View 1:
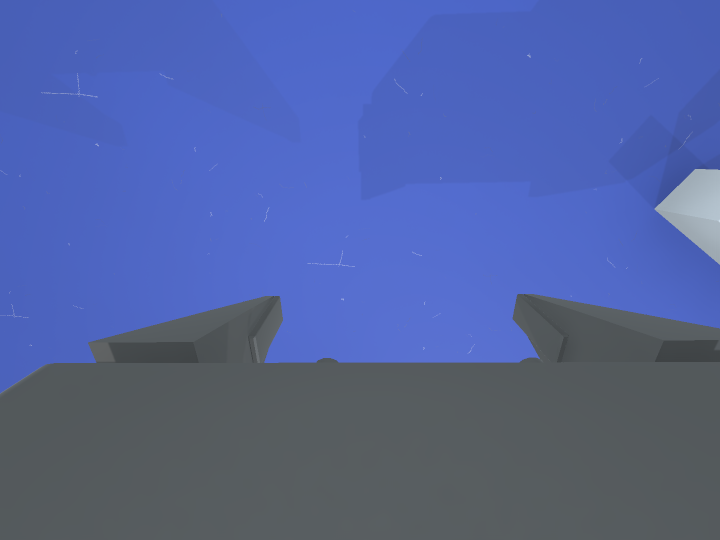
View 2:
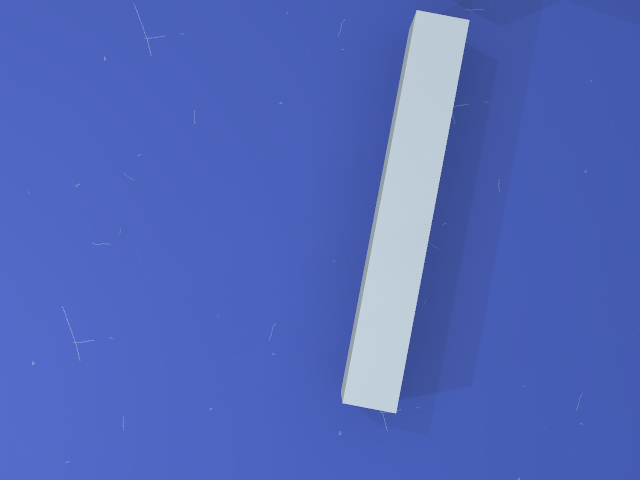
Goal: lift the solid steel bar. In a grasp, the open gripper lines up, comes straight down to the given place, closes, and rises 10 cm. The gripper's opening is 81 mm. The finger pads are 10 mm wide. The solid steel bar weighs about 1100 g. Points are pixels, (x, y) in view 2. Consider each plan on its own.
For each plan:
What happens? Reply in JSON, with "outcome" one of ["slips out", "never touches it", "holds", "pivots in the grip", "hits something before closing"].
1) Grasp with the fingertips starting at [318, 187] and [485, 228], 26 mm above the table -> {"outcome": "holds"}
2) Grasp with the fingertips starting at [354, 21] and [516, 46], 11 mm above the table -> {"outcome": "pivots in the grip"}
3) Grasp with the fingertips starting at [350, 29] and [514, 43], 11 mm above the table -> {"outcome": "pivots in the grip"}
